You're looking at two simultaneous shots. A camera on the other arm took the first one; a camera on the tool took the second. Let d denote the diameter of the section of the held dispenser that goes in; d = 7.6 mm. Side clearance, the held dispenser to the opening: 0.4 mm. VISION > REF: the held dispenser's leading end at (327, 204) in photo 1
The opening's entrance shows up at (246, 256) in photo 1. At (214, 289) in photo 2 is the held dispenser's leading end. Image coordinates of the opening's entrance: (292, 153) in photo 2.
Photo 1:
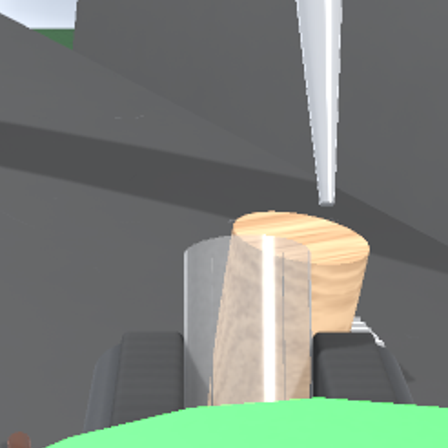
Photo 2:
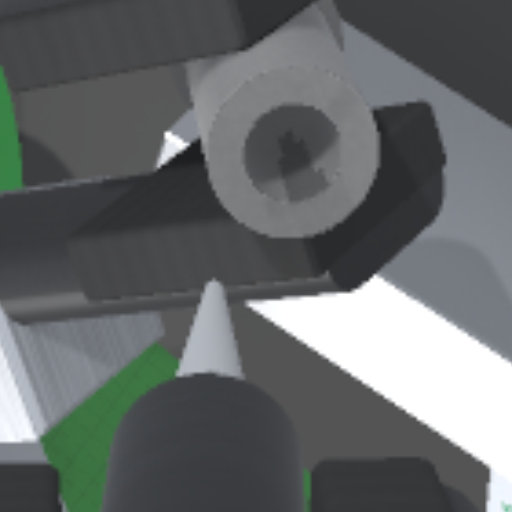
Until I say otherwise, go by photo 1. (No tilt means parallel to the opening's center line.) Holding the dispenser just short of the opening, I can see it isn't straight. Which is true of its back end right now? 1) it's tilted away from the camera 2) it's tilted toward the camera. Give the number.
2
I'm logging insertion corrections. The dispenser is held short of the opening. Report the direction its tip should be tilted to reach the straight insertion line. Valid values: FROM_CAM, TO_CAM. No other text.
TO_CAM
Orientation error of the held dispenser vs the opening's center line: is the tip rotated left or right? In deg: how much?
Right, 1.2°
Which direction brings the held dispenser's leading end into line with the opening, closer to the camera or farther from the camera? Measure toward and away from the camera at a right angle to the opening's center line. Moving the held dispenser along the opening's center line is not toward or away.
Farther
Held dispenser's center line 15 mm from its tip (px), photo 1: (321, 68)
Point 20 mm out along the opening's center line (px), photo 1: (245, 91)
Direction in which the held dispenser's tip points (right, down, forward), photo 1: [0.03, 0.99, -0.11]
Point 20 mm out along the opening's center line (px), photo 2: (315, 218)
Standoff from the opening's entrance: 2.5 mm
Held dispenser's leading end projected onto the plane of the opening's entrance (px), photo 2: (212, 280)
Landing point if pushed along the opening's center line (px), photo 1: (327, 226)
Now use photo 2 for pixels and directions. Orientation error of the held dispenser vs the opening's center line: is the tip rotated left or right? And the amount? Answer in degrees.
Right, 4.0°
